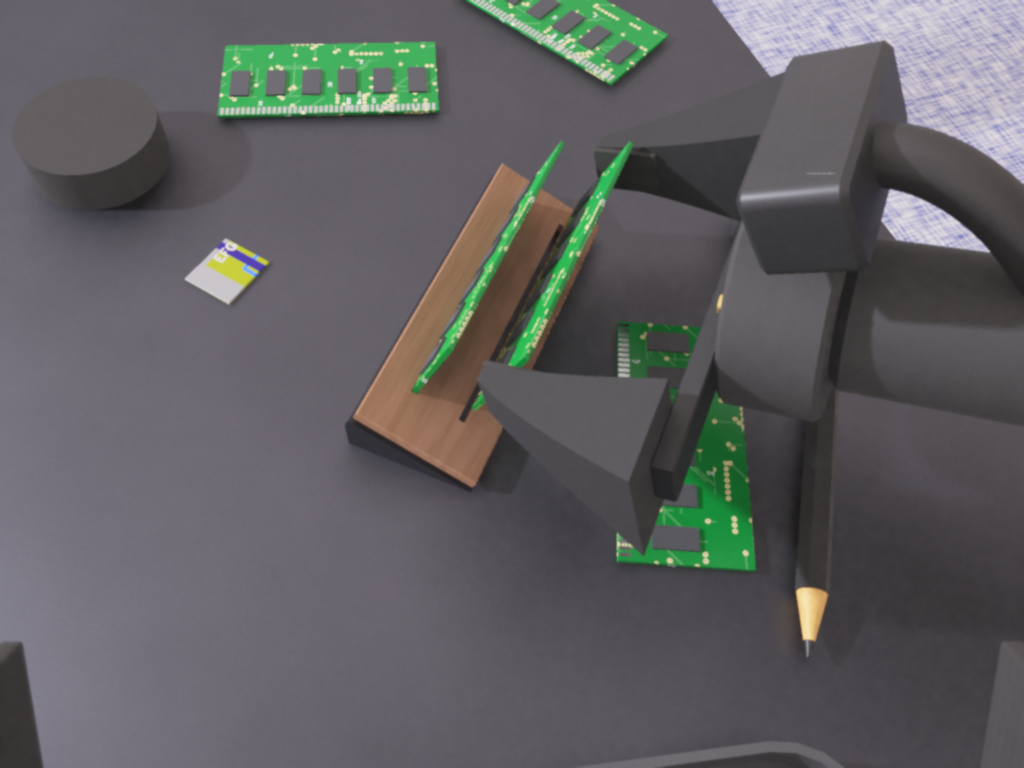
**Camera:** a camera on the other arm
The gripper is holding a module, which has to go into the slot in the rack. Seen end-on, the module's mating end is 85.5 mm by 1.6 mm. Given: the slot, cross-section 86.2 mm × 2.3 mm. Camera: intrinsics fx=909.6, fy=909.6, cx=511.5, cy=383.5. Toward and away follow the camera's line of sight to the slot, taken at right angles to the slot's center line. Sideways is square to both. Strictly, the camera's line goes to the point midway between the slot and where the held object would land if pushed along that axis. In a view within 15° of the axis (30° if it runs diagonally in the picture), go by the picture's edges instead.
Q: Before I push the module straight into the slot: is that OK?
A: Yes. It's lined up and straight, so guide it straight in.
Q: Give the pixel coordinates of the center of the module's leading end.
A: (527, 303)
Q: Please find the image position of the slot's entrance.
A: (515, 316)
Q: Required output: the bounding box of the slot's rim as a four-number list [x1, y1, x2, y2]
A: [460, 226, 563, 419]
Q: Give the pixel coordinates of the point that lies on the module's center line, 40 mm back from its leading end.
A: (582, 242)
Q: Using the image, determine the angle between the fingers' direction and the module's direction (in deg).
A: 53 degrees
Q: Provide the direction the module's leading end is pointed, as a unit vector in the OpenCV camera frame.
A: [-0.37, 0.35, 0.86]
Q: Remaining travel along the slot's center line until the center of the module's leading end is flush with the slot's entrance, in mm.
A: 10 mm
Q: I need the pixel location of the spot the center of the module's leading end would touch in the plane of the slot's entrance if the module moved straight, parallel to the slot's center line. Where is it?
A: (515, 316)
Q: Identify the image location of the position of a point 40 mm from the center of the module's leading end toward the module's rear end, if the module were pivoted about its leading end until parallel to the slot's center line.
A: (582, 242)
